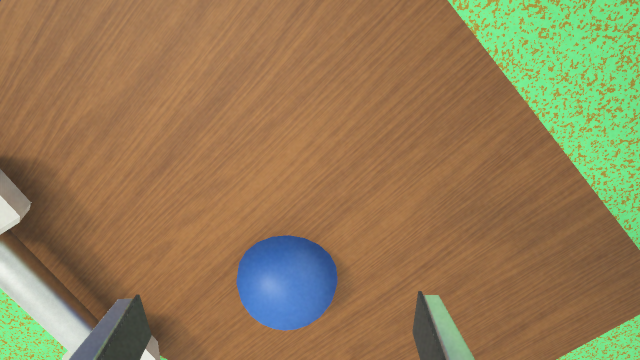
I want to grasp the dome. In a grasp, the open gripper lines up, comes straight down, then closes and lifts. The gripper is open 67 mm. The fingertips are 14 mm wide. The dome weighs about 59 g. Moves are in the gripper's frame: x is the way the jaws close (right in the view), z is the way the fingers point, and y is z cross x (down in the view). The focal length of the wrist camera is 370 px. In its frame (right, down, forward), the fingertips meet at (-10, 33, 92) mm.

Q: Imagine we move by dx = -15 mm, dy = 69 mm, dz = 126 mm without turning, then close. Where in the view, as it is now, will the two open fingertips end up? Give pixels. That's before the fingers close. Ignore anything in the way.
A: (228, 242) and (333, 240)

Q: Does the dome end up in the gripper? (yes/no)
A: no

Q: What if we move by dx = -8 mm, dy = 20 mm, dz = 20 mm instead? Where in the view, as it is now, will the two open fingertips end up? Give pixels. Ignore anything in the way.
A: (159, 313) and (367, 310)
